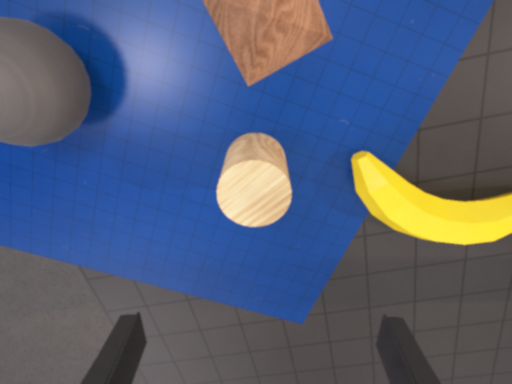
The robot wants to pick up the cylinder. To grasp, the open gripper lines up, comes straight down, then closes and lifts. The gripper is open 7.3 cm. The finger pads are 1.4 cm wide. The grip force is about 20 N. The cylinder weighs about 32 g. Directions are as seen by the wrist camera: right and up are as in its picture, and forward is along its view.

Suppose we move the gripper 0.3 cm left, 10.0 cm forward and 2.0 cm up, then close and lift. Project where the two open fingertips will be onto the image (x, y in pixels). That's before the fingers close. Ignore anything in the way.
(195, 227) and (312, 227)

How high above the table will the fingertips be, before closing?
2.4 cm

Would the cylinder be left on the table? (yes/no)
yes
